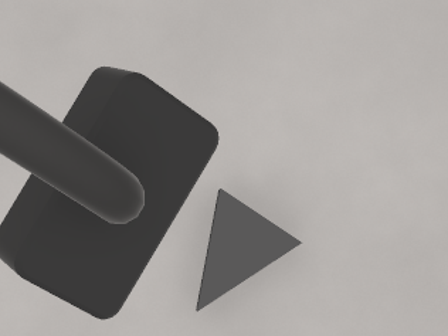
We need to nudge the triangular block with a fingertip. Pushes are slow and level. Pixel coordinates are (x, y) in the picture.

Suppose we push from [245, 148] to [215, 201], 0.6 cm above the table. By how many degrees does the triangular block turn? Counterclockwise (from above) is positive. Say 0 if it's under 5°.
27
